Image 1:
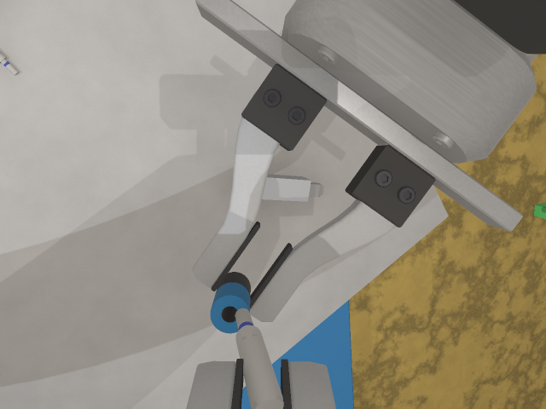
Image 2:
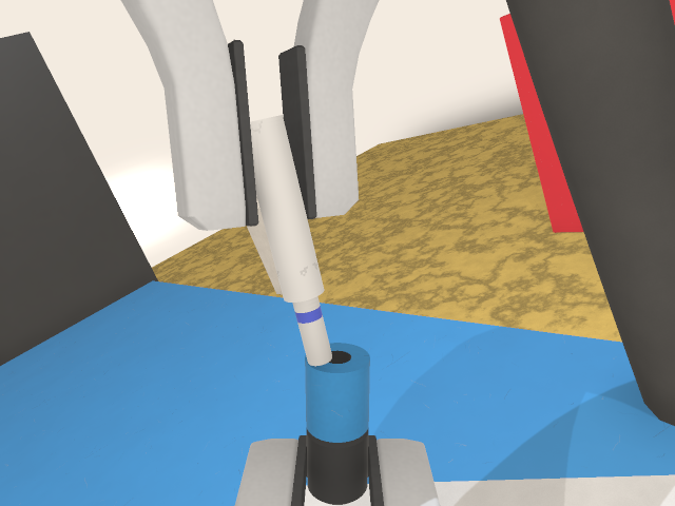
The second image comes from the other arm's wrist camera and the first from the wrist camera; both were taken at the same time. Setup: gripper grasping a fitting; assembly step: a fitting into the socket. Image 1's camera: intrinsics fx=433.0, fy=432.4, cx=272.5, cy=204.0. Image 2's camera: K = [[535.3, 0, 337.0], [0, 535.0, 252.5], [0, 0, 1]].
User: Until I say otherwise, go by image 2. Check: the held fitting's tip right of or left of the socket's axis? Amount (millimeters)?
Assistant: 2.6 mm left
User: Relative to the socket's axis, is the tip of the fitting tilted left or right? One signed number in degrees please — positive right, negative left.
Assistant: 12
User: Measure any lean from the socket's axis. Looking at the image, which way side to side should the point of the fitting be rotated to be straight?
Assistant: Left
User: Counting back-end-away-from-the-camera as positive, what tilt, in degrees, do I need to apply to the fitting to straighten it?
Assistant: -2 degrees
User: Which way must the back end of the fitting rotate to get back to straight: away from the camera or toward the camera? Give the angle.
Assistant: Toward the camera, 2°
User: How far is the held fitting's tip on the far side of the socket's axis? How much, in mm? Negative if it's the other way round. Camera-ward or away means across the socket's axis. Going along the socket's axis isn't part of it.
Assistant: -1.8
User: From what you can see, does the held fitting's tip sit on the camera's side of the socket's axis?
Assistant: Yes
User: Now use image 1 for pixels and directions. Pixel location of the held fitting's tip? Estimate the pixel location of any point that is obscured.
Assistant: [242, 314]
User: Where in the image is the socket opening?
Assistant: [229, 314]
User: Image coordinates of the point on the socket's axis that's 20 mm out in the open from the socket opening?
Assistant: [224, 348]
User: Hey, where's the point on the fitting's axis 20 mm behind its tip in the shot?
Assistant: [255, 360]
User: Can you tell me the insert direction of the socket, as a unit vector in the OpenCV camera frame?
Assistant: [-0.04, -0.10, 0.99]
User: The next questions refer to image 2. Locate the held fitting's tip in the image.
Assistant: [320, 360]
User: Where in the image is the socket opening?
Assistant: [337, 357]
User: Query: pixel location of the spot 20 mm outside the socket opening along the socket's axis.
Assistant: [337, 231]
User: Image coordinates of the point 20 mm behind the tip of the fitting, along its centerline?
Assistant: [288, 233]
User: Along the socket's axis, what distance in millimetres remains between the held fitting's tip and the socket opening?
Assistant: 0.5 mm
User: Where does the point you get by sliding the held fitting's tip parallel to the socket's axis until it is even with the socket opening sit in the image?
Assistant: [320, 363]
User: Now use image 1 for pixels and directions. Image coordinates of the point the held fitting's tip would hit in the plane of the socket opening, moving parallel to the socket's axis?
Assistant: [242, 313]
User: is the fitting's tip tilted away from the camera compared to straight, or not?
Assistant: no
